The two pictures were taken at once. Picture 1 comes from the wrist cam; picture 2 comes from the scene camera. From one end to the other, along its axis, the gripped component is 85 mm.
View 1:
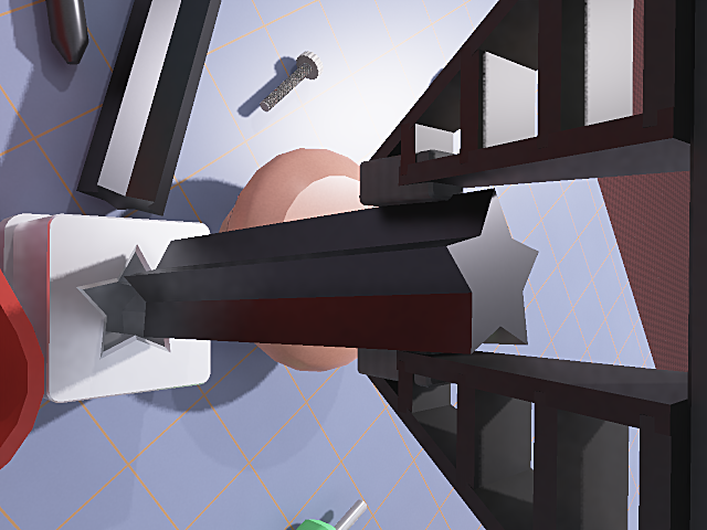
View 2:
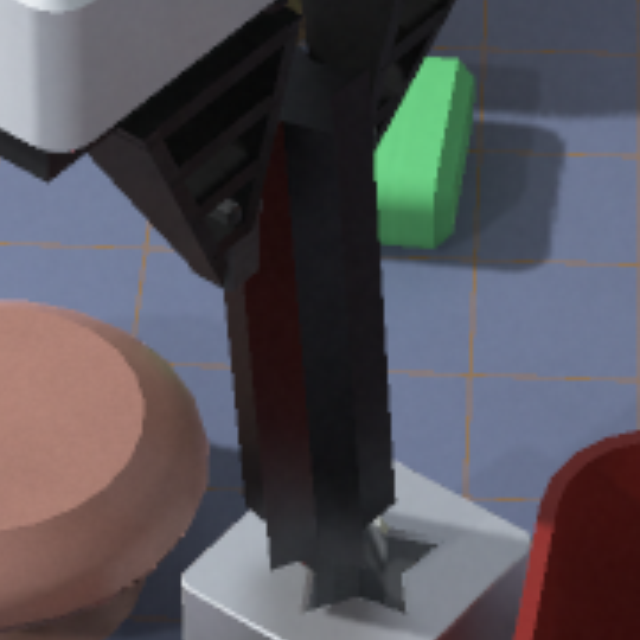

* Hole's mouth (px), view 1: (136, 305)
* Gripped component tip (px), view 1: (171, 292)
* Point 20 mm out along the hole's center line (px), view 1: (179, 307)
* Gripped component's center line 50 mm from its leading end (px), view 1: (319, 285)
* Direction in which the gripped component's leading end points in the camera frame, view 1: [-0.71, 0.06, 0.70]
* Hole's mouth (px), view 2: (357, 558)
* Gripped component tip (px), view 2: (319, 522)
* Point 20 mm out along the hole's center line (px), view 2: (357, 465)
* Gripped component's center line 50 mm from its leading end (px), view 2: (299, 278)
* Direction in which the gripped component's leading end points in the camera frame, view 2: [0.03, 0.73, 0.69]
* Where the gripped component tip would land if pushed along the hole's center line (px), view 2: (320, 555)
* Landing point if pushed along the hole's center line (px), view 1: (156, 292)

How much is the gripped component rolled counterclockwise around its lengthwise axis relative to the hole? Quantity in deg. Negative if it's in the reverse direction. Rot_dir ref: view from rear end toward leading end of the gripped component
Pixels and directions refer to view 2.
0

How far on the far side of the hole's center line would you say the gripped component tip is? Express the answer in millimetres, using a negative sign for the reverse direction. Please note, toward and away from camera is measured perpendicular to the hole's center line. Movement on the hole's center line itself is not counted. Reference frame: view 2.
0.6

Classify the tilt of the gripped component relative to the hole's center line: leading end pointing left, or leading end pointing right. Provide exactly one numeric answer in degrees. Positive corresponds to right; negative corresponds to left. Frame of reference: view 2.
3

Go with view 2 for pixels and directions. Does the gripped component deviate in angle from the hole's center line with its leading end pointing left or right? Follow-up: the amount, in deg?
Right, 3 deg

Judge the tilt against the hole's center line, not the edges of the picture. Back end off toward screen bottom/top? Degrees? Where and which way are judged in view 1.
Toward screen top, 2°

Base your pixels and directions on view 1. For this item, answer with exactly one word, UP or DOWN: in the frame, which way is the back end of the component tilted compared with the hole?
UP
